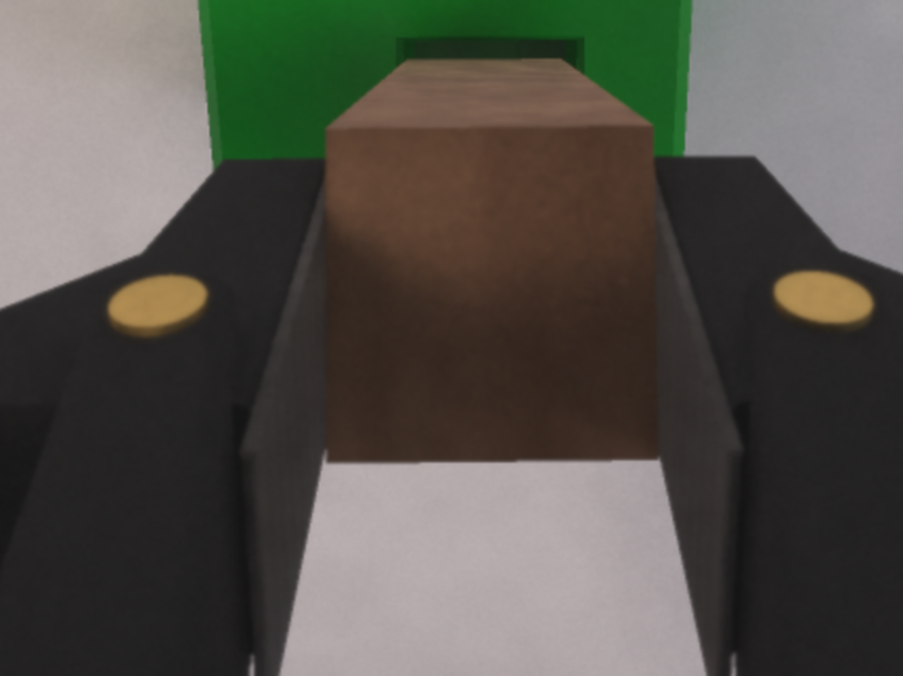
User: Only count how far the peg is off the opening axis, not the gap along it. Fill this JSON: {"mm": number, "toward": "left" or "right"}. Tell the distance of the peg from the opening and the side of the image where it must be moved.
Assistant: {"mm": 0.8, "toward": "right"}
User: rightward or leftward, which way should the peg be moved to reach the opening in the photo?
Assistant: rightward
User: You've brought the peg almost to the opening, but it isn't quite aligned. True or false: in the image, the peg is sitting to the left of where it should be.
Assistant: True
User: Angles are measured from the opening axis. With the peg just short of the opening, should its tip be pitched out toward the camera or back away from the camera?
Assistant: Out toward the camera
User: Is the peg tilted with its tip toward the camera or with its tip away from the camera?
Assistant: It's tilted 21° with its tip away from the camera.
